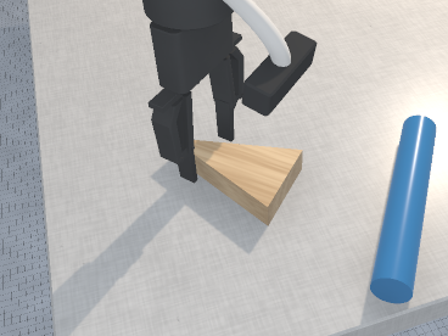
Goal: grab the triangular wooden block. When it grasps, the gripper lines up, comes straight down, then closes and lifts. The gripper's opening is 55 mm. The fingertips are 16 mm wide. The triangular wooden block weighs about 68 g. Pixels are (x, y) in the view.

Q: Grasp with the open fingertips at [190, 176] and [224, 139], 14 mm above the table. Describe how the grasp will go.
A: It's held firmly, and lifts cleanly.
